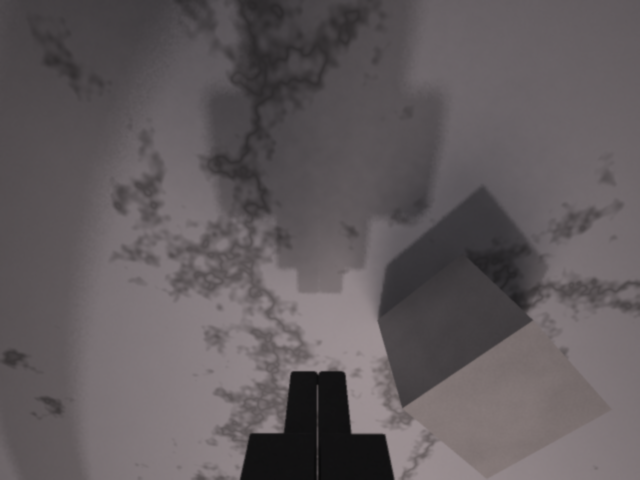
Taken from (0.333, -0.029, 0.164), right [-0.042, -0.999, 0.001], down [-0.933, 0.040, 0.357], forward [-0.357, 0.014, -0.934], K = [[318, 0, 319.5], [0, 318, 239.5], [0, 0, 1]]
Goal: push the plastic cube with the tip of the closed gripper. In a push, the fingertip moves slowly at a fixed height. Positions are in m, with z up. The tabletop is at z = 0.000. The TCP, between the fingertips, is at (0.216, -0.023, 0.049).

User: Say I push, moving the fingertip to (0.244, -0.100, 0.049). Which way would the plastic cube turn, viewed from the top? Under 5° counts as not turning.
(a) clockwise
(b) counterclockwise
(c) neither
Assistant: a

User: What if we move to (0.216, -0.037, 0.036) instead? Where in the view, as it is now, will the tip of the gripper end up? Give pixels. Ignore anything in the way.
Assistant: (344, 363)

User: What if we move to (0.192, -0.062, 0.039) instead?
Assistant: (393, 402)

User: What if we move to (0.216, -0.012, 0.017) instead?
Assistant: (297, 340)

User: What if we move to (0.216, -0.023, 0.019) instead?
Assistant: (318, 342)
